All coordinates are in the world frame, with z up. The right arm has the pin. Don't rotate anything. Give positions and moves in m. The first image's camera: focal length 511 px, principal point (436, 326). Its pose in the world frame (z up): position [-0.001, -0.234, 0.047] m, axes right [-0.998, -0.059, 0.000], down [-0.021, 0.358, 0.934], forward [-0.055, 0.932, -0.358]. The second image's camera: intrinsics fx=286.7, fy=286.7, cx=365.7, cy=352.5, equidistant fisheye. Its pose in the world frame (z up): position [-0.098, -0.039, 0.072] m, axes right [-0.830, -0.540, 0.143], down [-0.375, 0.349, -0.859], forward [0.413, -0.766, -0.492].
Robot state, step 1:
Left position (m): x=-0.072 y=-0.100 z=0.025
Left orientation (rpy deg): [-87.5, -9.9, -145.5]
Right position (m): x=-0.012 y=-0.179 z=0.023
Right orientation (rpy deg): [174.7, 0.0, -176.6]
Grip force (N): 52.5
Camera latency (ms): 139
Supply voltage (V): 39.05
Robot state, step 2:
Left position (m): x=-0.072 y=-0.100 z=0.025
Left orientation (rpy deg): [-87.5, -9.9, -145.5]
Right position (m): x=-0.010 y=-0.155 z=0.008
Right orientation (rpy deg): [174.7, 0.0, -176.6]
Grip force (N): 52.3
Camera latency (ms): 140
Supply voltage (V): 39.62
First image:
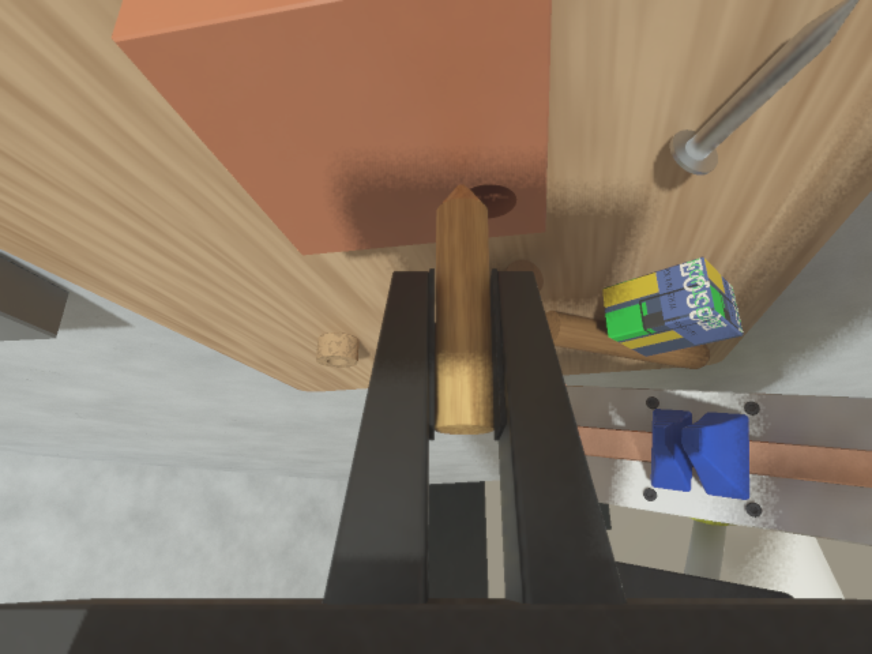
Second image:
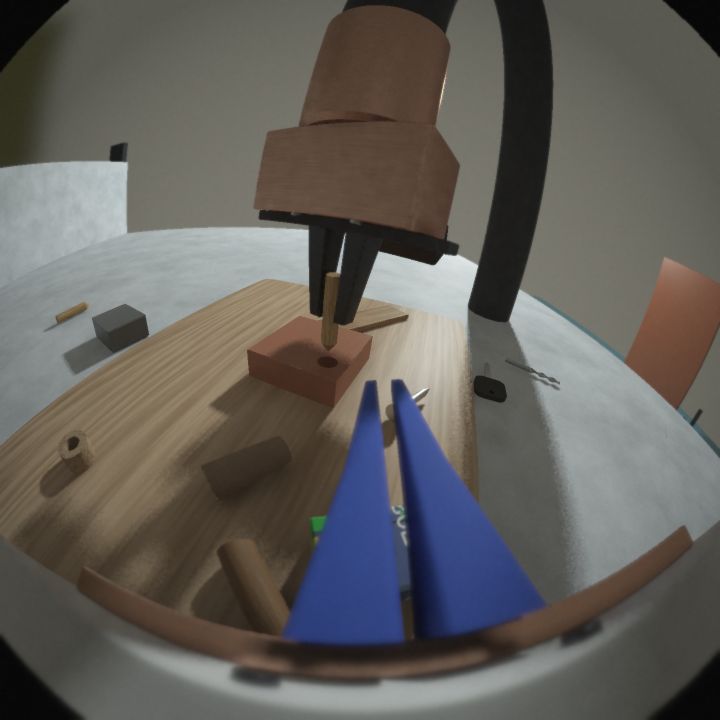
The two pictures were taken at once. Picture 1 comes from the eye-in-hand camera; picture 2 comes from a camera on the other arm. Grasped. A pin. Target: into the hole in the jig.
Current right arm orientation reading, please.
[174.7, 0.0, -176.6]

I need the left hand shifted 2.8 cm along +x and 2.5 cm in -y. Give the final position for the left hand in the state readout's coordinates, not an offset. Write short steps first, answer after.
Now at x=-0.072 y=-0.100 z=0.025
Move by x=0.028 y=-0.025 z=0.000
x: -0.072 + 0.028 = -0.044
y: -0.100 - 0.025 = -0.125
z: 0.025 + 0.000 = 0.025
=> x=-0.044 y=-0.125 z=0.025

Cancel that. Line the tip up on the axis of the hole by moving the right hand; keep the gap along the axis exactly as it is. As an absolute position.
x=-0.016 y=-0.148 z=0.008
